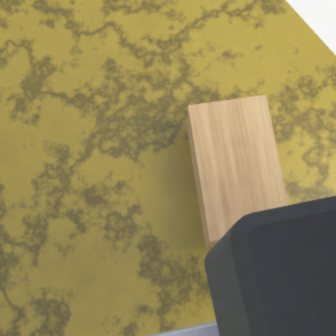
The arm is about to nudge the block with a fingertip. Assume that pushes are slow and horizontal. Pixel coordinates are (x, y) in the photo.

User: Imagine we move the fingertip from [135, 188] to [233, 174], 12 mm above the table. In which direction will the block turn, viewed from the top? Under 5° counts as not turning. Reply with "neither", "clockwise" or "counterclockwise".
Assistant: neither
